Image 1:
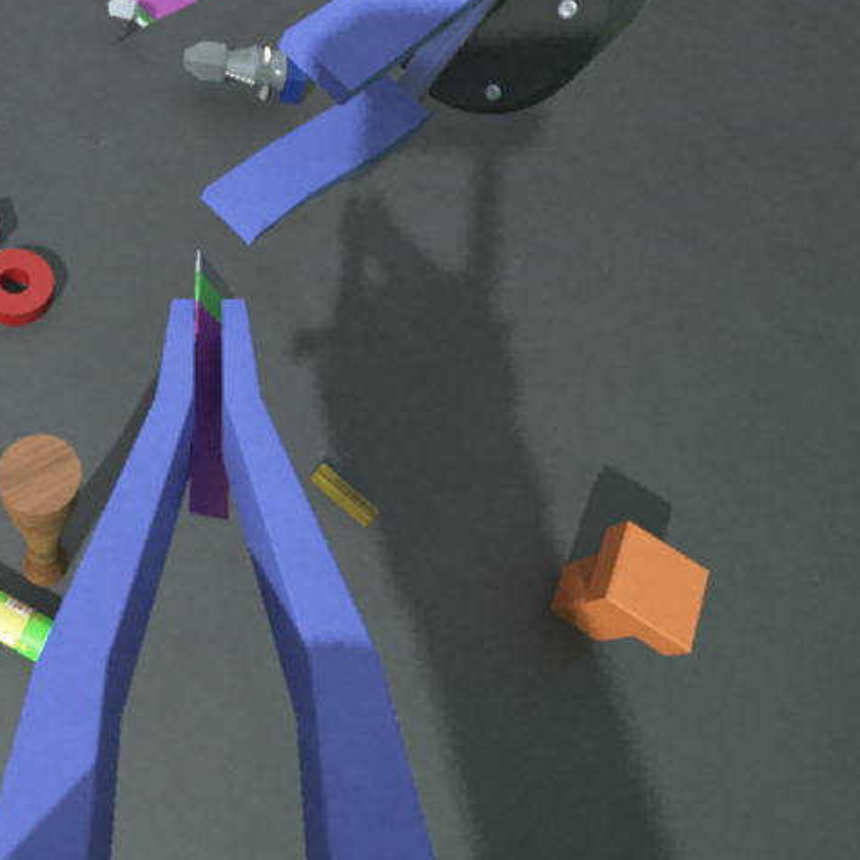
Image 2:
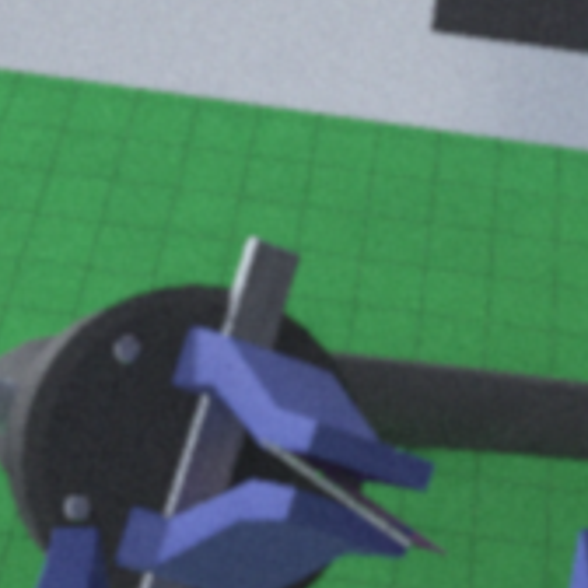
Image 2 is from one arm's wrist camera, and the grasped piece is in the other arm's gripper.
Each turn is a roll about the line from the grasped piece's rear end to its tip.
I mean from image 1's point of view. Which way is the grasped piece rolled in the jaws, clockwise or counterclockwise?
Counterclockwise

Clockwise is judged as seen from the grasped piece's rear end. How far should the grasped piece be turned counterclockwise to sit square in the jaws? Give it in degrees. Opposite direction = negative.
-18

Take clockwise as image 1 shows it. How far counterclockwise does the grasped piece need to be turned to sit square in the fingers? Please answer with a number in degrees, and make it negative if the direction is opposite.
-18
